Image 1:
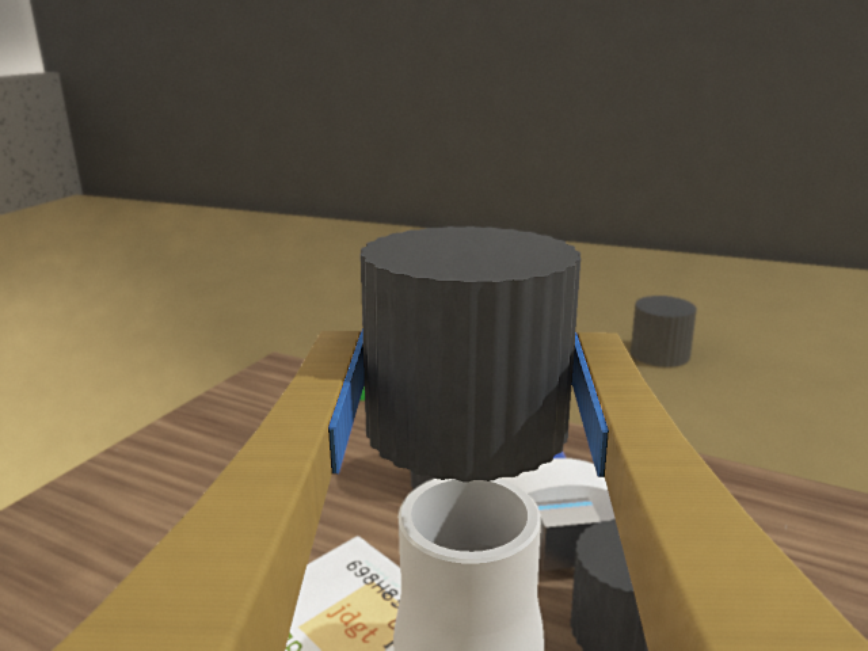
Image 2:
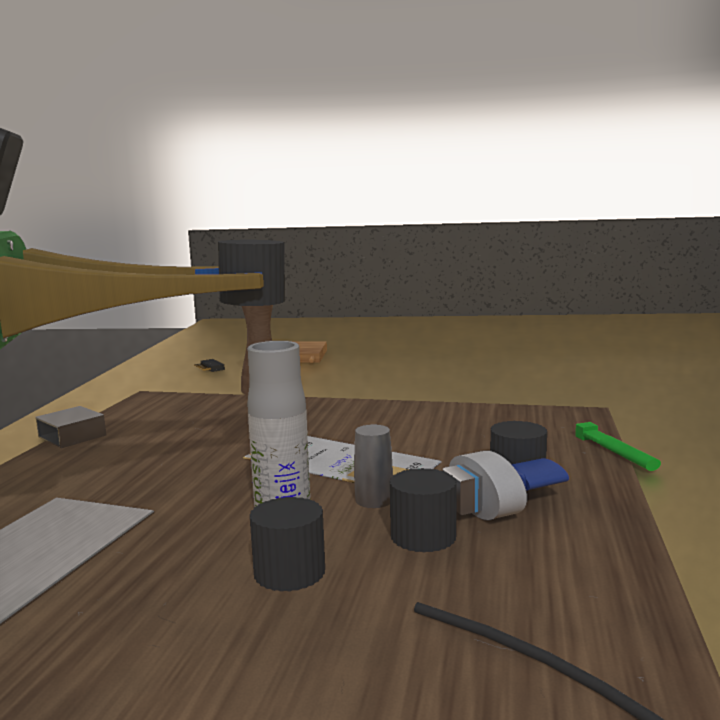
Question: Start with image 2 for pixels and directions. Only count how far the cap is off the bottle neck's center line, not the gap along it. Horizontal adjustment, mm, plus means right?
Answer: 9.3 mm
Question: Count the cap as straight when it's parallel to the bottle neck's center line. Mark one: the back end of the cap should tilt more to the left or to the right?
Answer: left
